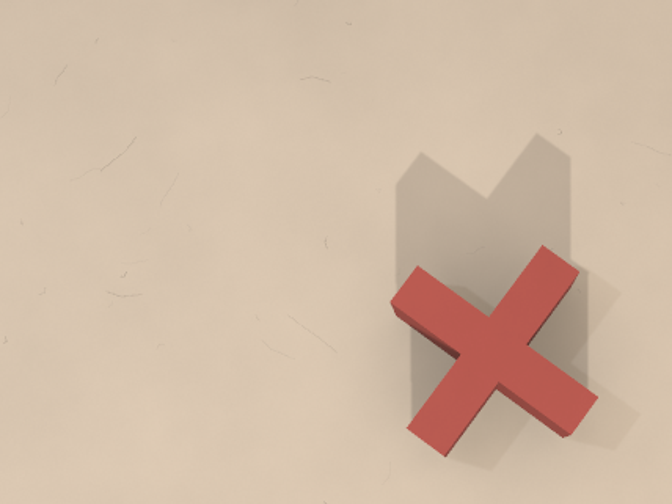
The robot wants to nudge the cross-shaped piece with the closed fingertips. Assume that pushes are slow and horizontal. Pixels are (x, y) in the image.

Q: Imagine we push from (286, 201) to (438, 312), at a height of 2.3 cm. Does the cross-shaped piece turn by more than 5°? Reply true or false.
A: false
